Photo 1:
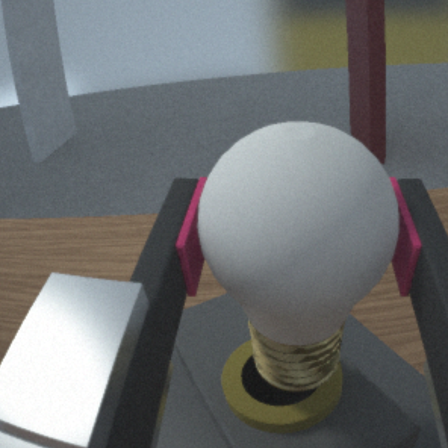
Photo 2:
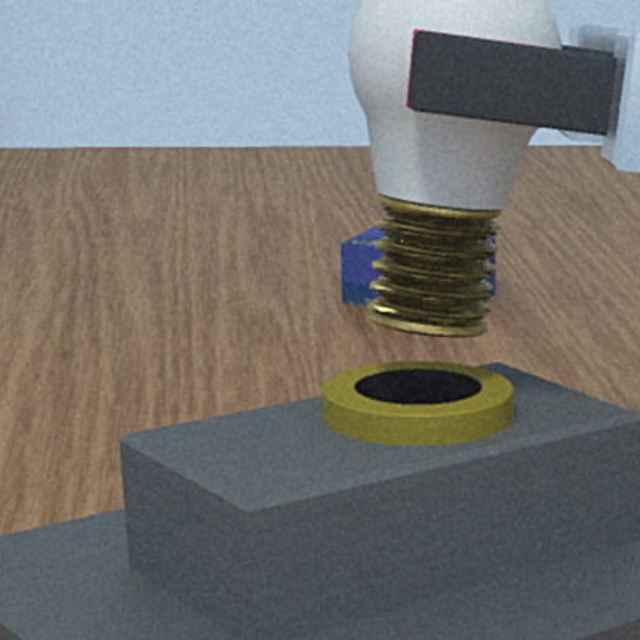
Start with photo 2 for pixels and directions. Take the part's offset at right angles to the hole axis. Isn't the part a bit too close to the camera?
No
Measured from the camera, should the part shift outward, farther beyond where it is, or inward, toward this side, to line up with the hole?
Inward
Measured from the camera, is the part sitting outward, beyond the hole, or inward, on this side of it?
Outward
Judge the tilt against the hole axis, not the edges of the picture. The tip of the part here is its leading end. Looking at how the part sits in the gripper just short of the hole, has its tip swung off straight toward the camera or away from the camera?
Its tip has swung 4° toward the camera.
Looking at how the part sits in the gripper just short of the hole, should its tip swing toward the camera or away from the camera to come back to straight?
Its tip should swing 4° away from the camera.
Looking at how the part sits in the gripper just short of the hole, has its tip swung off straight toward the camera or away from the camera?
Its tip has swung 4° toward the camera.
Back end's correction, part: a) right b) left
b
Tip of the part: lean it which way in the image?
Right
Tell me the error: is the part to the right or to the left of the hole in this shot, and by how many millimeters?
To the right, 2.0 millimeters
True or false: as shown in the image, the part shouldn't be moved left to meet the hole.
False
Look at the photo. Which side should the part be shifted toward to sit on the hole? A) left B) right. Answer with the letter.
A
